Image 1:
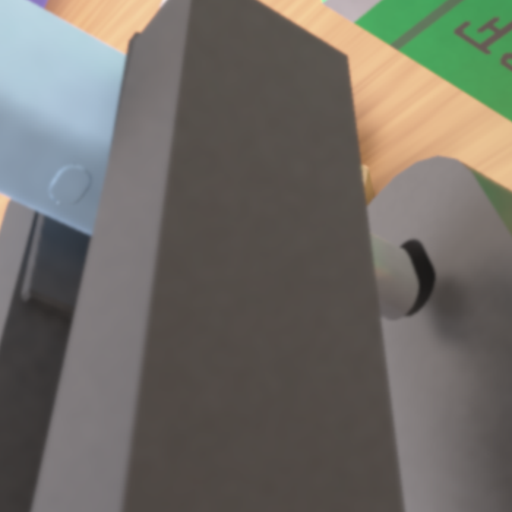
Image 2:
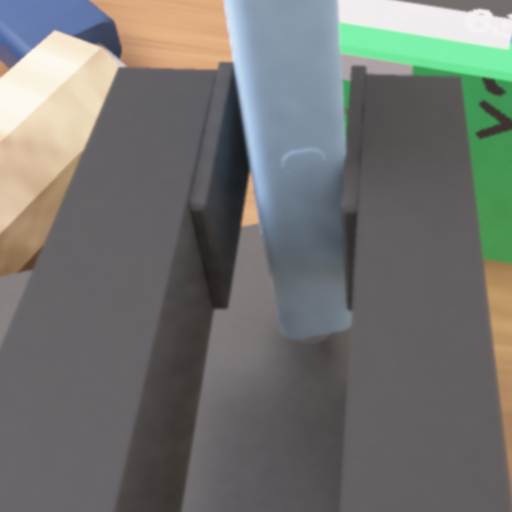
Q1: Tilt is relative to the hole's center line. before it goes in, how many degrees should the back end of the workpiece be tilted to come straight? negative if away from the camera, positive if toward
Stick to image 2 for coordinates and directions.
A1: +2°

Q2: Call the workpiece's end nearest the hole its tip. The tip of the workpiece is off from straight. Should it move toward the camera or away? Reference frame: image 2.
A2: away

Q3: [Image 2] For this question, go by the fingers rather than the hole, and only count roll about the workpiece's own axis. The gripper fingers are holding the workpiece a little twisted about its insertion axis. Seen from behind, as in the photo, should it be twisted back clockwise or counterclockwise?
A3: Clockwise

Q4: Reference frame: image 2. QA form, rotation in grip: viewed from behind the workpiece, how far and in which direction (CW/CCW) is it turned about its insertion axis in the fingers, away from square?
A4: 14° CCW

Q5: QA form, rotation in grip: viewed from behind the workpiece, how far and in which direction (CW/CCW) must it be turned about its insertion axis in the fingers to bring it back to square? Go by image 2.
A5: 14° CW

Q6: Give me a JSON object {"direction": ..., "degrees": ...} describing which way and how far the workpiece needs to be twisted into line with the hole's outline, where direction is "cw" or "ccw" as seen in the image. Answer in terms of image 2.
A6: {"direction": "ccw", "degrees": 3}

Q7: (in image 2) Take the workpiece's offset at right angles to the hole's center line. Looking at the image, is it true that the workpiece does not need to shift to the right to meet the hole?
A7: Yes

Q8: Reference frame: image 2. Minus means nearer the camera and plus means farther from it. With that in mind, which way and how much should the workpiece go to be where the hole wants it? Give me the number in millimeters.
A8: +2.7 mm

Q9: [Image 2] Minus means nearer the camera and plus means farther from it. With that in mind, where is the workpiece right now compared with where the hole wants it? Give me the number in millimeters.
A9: -2.7 mm

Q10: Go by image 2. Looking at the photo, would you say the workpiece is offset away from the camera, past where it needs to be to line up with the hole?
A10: No
